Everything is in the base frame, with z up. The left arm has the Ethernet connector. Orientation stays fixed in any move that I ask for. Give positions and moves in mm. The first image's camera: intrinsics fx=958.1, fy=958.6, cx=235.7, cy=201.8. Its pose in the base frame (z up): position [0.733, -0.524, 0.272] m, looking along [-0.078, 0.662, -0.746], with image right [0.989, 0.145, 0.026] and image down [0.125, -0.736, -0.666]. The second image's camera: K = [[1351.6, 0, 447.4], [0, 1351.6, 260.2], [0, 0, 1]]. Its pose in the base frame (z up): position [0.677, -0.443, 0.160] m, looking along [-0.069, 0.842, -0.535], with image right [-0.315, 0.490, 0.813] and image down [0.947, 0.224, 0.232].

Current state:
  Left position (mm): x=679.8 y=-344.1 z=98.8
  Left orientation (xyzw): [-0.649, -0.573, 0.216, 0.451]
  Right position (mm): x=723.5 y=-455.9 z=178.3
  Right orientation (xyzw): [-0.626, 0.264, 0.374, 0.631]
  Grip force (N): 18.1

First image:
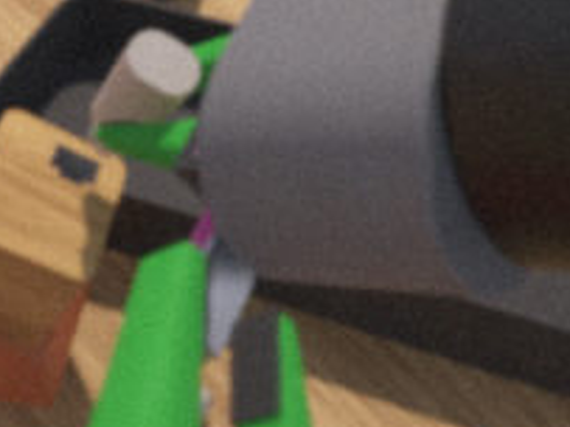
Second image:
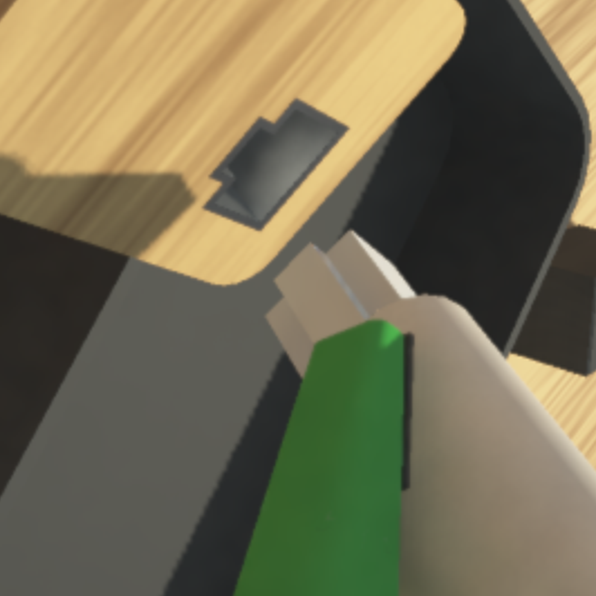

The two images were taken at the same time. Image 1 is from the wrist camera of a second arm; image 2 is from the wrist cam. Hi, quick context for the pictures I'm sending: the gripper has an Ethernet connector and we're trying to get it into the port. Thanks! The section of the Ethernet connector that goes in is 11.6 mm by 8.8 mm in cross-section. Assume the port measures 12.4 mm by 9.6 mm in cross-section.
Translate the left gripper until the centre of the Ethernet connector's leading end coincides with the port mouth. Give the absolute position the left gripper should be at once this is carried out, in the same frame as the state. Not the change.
x=669.9 y=-346.3 z=89.7
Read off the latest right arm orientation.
[-0.626, 0.264, 0.374, 0.631]
